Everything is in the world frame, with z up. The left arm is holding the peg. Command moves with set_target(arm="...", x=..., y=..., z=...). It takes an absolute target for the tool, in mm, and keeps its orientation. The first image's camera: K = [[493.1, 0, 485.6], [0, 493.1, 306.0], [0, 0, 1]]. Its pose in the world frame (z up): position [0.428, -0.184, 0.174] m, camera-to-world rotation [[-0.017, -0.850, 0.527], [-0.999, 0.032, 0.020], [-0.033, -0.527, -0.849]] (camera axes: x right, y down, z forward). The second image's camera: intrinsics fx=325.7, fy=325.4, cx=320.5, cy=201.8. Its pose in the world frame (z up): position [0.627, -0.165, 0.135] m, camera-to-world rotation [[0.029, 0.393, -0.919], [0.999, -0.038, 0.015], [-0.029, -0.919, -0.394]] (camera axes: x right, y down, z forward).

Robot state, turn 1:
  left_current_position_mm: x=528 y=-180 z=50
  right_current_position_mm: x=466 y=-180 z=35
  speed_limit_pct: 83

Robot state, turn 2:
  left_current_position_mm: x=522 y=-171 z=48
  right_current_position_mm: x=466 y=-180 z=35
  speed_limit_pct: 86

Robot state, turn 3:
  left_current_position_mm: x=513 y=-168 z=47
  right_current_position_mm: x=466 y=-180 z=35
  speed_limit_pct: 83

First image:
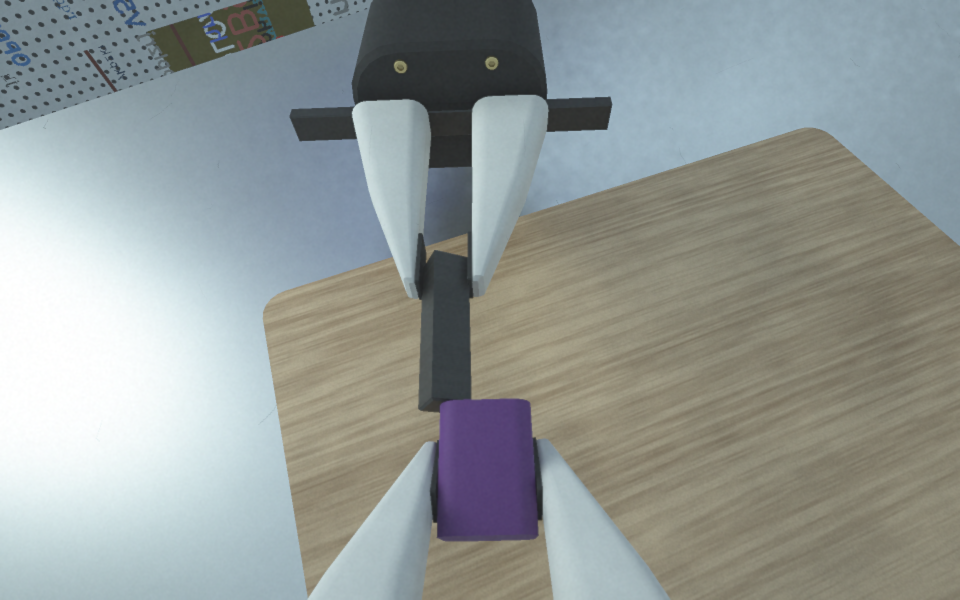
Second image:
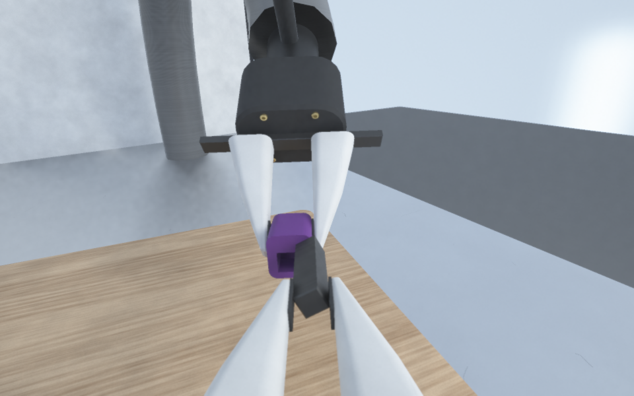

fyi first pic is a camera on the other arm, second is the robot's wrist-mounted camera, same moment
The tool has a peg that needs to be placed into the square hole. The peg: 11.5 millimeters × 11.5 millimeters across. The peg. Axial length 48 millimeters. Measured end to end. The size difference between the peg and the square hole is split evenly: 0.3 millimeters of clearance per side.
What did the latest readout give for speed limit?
83%
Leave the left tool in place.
set_target(arm="left", x=513, y=-168, z=47)
